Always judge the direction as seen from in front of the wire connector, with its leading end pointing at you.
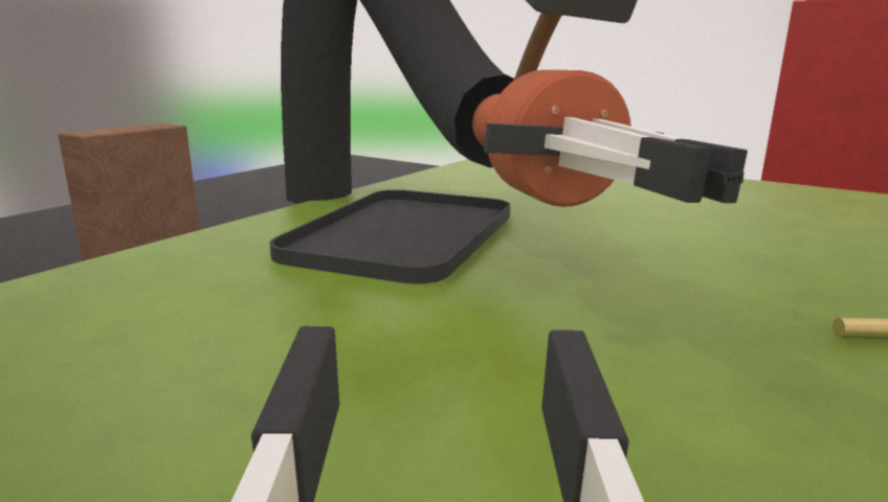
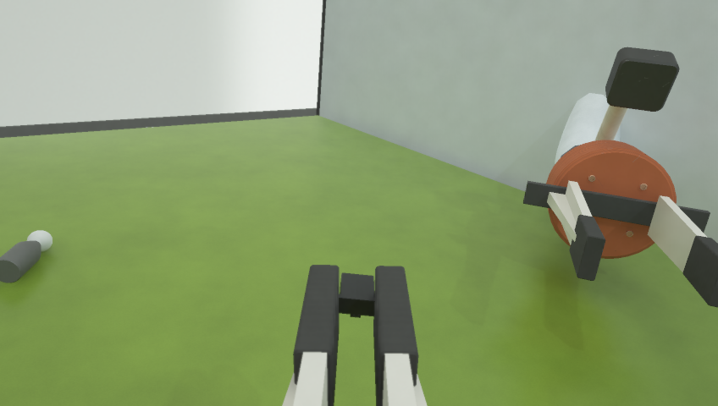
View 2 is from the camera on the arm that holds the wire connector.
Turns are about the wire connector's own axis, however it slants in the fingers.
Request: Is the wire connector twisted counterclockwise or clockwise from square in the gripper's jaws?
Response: Counterclockwise
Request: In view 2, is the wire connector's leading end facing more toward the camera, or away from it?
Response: Away
